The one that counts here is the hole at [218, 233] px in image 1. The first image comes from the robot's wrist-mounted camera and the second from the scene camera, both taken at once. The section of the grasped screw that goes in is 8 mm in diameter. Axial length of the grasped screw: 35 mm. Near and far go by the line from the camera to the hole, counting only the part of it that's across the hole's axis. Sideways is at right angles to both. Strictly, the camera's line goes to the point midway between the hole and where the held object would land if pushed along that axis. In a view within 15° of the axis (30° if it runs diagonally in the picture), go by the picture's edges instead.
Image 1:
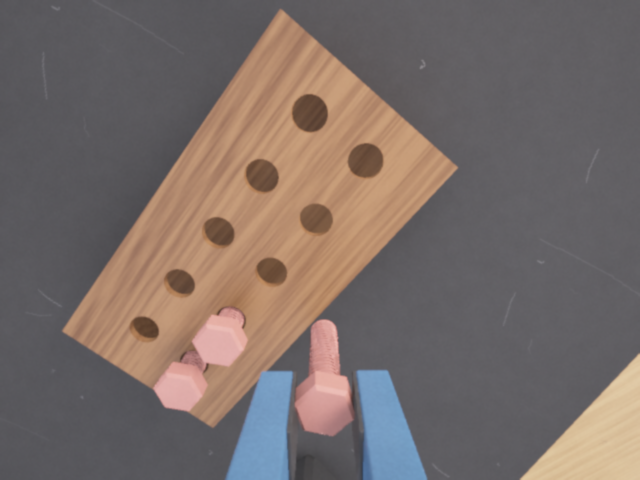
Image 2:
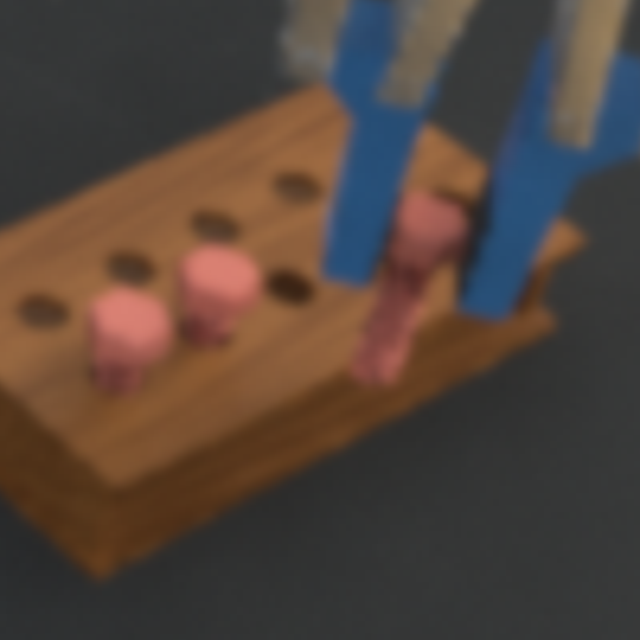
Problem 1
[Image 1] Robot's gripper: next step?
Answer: Swing the grasped screw's rear end 2.5 degrees away from the camera, pivoting on its tip. Move the grasped screw 39 mm left and 18 mm toward the camera. Then slide it straight in.

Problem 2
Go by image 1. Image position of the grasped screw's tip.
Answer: (323, 330)

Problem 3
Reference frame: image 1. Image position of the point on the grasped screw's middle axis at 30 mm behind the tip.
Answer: (324, 398)

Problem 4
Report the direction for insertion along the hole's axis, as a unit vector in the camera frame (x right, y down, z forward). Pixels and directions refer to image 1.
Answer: [0.05, -0.33, 0.94]

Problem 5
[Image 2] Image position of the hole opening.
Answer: (215, 228)

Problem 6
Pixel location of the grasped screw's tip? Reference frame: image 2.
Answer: (372, 370)

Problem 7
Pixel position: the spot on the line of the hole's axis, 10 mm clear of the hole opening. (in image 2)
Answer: (225, 186)

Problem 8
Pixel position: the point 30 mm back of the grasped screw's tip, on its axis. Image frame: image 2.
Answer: (421, 238)

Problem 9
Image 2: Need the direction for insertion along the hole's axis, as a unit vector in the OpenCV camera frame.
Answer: [-0.04, 0.76, 0.65]

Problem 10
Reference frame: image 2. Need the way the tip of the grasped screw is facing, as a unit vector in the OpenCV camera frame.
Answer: [-0.09, 0.76, 0.64]

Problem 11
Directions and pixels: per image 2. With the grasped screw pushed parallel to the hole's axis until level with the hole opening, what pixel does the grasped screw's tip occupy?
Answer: (371, 376)

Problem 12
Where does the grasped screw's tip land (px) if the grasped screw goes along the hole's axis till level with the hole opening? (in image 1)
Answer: (323, 328)

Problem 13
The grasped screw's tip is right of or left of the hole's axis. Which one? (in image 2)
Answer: Right

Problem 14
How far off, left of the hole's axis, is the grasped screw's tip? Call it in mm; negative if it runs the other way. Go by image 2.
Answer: -32
